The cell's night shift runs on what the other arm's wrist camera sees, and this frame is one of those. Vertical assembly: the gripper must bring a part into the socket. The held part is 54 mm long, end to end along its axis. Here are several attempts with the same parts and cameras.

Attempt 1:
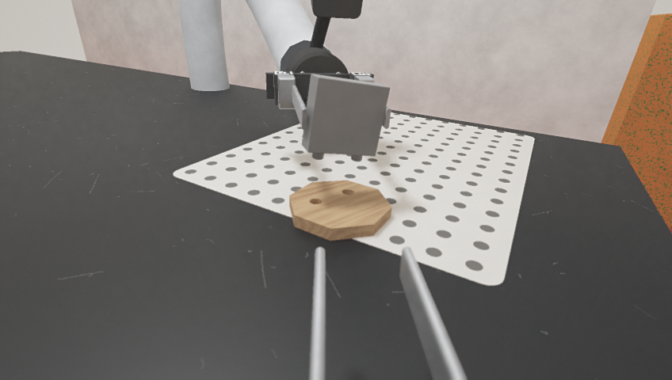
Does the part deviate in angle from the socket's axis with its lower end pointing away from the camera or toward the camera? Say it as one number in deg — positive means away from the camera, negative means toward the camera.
-4
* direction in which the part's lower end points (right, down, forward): [-0.17, 0.91, 0.37]

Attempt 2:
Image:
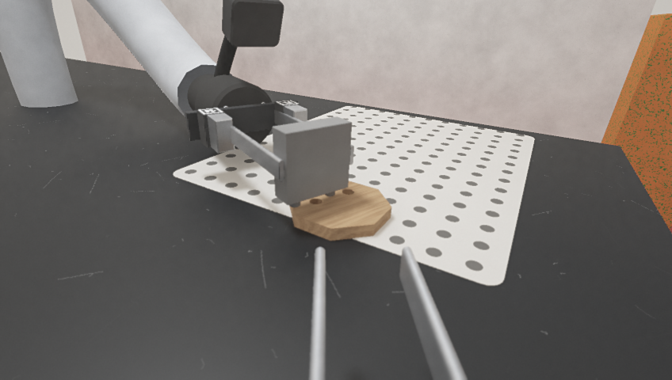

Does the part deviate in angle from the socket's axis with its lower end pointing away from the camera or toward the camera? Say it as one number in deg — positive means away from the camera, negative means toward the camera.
0
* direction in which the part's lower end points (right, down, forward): [-0.04, 0.90, 0.44]

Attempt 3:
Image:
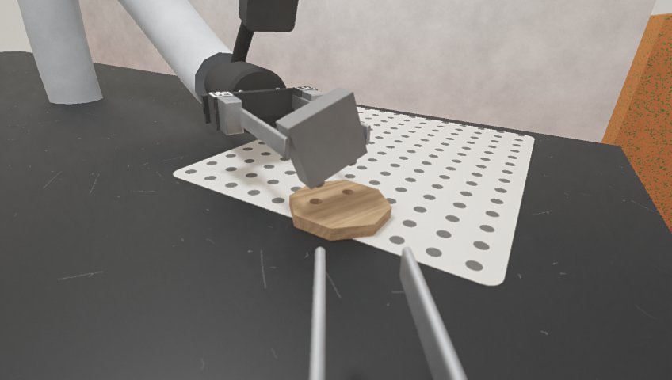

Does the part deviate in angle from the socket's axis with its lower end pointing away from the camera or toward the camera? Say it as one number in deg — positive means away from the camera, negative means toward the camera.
14
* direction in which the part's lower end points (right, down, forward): [0.25, 0.75, 0.62]

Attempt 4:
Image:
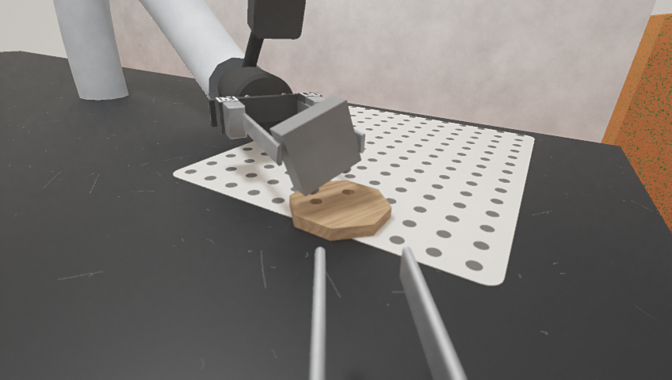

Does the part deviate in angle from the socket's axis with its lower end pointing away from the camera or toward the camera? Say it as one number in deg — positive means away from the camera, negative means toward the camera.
11
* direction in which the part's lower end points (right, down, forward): [0.25, 0.77, 0.59]

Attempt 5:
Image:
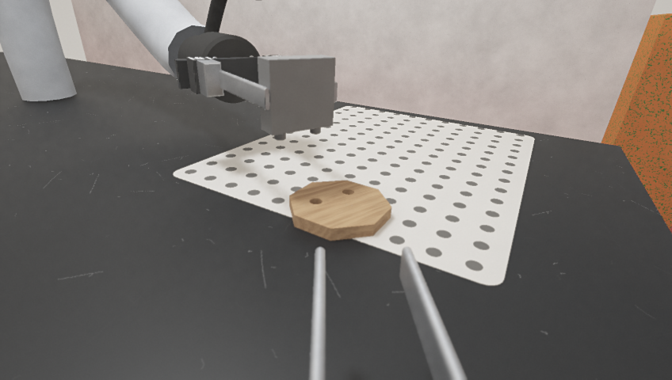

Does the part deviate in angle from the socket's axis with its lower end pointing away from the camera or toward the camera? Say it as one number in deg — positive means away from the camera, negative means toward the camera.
0
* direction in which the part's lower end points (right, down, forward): [-0.04, 0.90, 0.44]

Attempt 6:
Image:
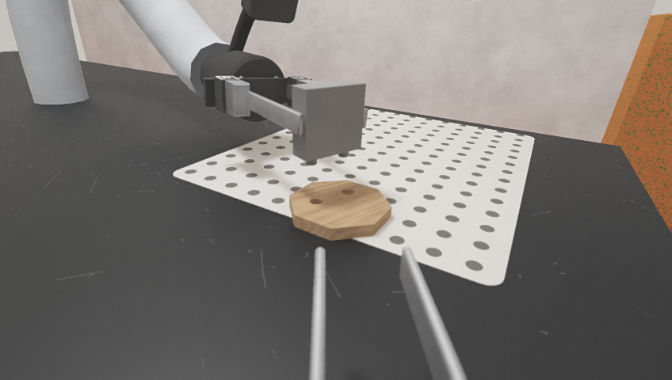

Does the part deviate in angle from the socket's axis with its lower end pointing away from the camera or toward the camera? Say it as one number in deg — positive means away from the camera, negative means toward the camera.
0
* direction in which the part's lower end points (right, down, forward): [-0.04, 0.90, 0.44]

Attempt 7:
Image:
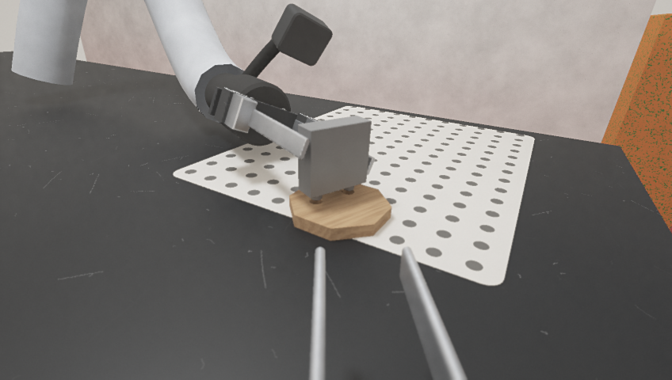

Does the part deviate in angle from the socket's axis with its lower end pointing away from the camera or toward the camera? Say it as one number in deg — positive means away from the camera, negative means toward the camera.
0
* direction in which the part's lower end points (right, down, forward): [-0.04, 0.89, 0.45]

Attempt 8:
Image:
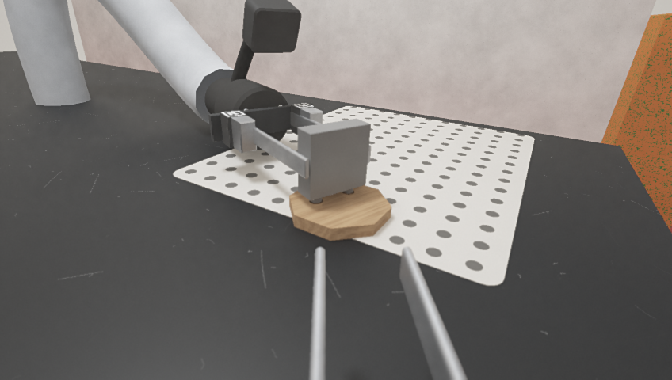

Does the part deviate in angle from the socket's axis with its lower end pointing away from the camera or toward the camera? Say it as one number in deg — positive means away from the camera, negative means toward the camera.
0
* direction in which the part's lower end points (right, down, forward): [-0.04, 0.90, 0.44]
